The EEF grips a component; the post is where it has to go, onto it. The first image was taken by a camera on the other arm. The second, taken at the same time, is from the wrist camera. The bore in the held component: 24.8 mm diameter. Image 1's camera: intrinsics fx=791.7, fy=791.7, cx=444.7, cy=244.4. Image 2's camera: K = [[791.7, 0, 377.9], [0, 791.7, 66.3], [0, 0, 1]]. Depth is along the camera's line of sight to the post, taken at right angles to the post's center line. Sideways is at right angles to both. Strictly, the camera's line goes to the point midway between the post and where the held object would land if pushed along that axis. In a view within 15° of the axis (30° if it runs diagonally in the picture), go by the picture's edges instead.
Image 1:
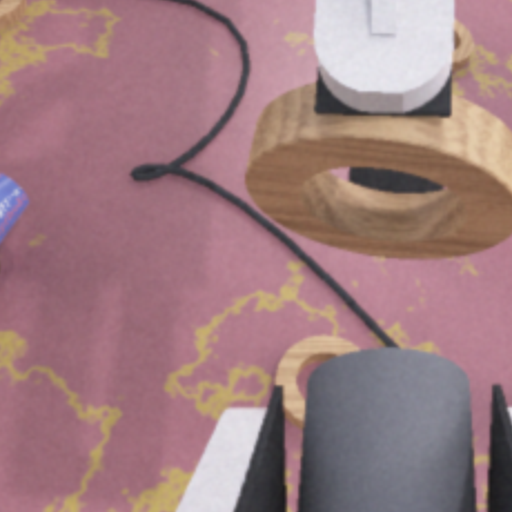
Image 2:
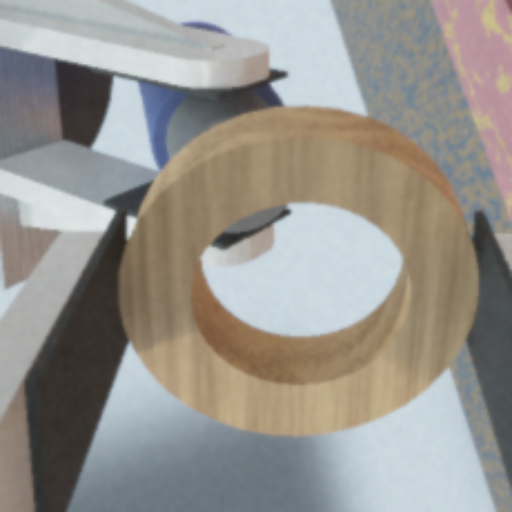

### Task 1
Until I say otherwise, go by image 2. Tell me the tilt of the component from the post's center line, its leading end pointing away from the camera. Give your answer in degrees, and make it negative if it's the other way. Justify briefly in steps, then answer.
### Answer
Leading end at (303, 254)
10 mm back along its center line: (301, 306)
If it were straight, that would be at (324, 295)
The difference has a component of 1.0 px farther from the camera
At about 7.64 px/mm, that's 1.0 / 7.64 = 0.1 mm
Its back end leans asin(0.1 / 10) = 1° that way, so its leading end points closer to the camera
So: -1
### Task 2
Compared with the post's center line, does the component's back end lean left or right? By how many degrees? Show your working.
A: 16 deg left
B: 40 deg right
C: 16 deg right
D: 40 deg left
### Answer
Leading end at (303, 254)
10 mm back along its center line: (301, 306)
If it were straight, that would be at (324, 295)
The difference has a component of 25.3 px left
At about 9.13 px/mm, that's 25.3 / 9.13 = 2.8 mm
Its back end leans asin(2.8 / 10) = 16° that way, so its leading end points right
So: A
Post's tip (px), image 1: (388, 387)
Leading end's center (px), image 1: (383, 207)
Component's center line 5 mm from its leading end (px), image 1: (388, 177)
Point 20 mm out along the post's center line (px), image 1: (390, 254)
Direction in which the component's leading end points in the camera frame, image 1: [-0.10, 0.92, -0.39]
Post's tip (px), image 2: (239, 174)
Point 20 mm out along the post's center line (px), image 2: (264, 228)
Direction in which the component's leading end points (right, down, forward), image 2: [-0.07, -0.36, 0.93]
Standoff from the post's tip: 30.6 mm
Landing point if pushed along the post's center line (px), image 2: (257, 167)
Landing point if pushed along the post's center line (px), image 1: (380, 398)
